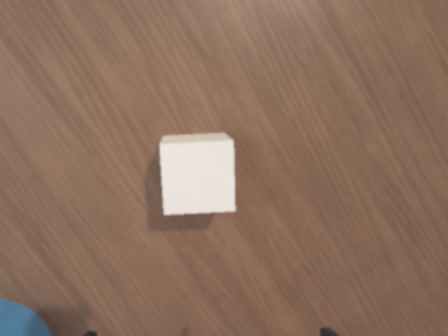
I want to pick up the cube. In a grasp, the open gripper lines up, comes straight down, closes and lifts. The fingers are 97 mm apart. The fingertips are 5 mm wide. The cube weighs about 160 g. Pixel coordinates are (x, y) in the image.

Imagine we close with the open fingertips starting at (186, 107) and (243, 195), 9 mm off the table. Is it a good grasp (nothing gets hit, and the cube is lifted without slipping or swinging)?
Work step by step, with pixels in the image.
Way in: clear.
The fingers overlap it by 48 mm from their tips.
They meet a corner or a slope.
That's too steep for friction to hold.
Answer: No
